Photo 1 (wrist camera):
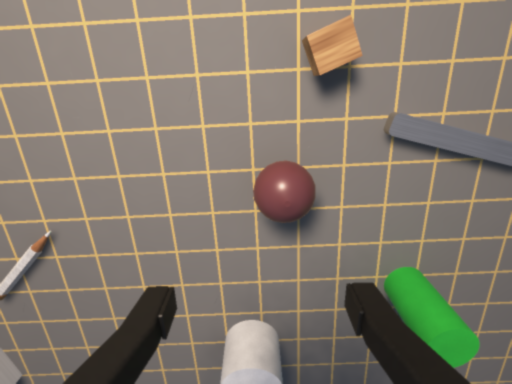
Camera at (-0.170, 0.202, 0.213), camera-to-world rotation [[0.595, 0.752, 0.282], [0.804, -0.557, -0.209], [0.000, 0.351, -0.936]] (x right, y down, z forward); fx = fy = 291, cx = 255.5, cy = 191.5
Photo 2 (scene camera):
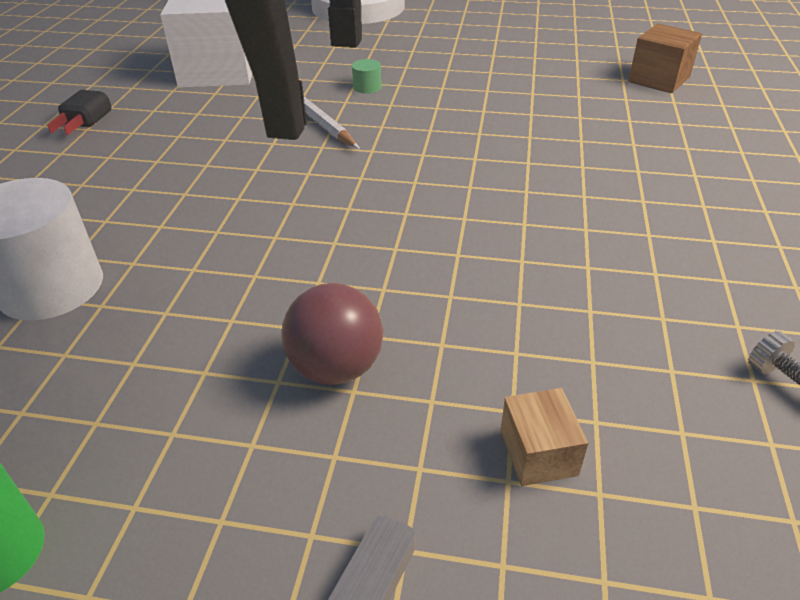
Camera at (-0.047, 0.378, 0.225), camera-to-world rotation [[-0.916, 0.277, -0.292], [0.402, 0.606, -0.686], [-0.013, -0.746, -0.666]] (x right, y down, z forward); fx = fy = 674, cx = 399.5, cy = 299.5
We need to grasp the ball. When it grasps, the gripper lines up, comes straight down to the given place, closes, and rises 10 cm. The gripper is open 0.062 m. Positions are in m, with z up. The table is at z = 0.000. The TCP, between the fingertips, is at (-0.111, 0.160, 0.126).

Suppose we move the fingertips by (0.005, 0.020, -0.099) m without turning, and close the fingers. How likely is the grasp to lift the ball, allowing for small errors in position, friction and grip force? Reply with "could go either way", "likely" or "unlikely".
could go either way

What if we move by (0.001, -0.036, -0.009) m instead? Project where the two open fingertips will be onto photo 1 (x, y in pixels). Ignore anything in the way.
(120, 325) and (266, 322)

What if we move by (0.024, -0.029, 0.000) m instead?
(162, 368) and (313, 366)

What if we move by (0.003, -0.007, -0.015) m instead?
(178, 285) and (324, 283)

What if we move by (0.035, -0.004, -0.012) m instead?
(228, 334) and (369, 332)
